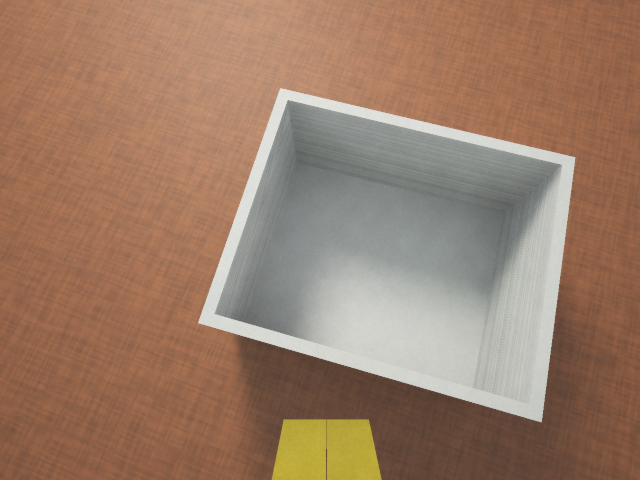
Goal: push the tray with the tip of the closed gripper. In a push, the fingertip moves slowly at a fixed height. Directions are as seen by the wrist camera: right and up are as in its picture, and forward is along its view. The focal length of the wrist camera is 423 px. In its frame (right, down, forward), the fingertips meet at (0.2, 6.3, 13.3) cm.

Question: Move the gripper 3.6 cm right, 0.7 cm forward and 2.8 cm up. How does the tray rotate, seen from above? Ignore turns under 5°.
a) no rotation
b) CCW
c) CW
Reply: b
